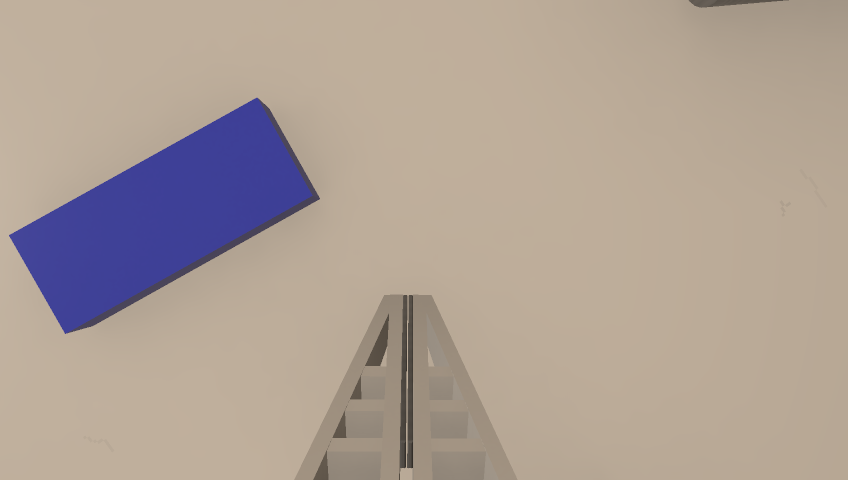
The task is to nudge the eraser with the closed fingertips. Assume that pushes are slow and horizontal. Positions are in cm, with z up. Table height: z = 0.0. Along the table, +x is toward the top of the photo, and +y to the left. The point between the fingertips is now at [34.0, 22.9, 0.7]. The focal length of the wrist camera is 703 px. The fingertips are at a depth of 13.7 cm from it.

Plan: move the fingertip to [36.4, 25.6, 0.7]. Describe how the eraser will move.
It slides, and turns counterclockwise by about 20° (seen from above).

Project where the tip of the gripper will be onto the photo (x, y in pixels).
[267, 183]

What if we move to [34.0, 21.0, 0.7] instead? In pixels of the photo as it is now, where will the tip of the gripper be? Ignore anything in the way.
[506, 306]
